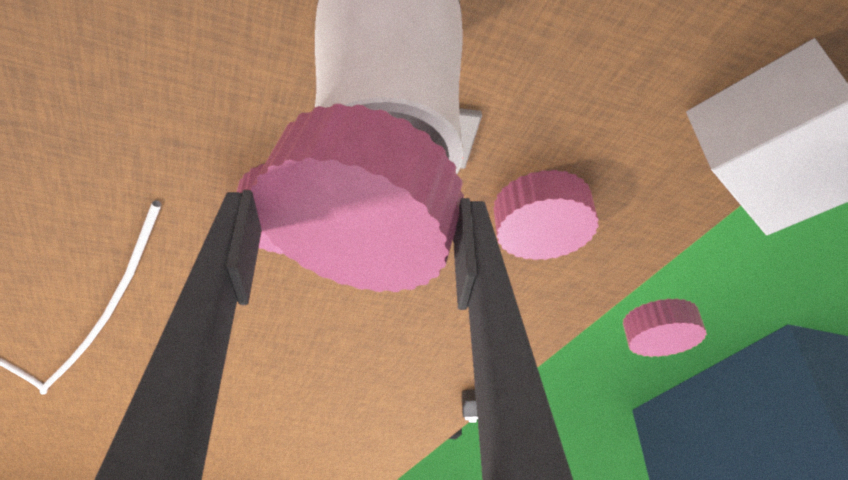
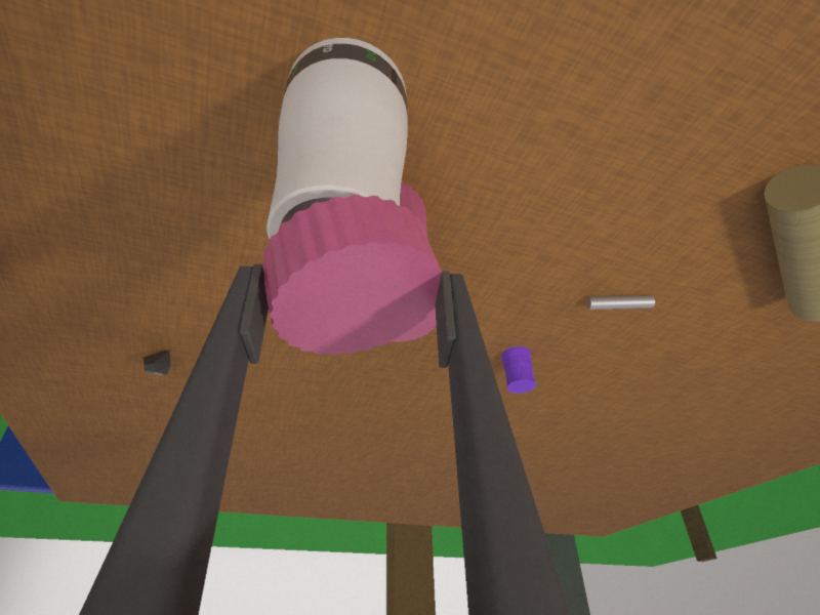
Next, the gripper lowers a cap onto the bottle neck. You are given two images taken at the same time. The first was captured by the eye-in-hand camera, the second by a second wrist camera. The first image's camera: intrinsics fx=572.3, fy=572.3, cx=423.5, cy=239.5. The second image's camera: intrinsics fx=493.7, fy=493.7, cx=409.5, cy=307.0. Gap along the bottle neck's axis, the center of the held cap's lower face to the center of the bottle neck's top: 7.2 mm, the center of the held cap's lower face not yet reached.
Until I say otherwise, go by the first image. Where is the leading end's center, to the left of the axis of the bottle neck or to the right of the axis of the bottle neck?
left
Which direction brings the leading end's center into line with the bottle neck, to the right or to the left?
right
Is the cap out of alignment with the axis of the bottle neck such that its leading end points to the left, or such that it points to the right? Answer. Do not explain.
right
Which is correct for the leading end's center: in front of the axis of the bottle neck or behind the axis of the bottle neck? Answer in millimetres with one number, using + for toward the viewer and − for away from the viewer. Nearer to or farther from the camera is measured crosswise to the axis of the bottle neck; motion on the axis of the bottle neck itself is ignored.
0.2
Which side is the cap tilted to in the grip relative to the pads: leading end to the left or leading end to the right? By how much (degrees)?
right, 15°
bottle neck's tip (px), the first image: [386, 159]
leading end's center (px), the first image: [370, 180]
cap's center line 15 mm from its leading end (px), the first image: [349, 229]
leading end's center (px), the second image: [346, 259]
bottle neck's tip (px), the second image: [334, 239]
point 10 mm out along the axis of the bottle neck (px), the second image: [331, 266]
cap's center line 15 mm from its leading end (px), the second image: [359, 301]
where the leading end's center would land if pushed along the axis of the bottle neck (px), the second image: [347, 240]
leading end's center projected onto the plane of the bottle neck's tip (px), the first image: [371, 158]
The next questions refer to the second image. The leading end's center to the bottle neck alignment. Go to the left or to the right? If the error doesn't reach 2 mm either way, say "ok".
left
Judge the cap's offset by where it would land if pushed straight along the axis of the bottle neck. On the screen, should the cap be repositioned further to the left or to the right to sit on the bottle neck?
It should be repositioned further to the left.
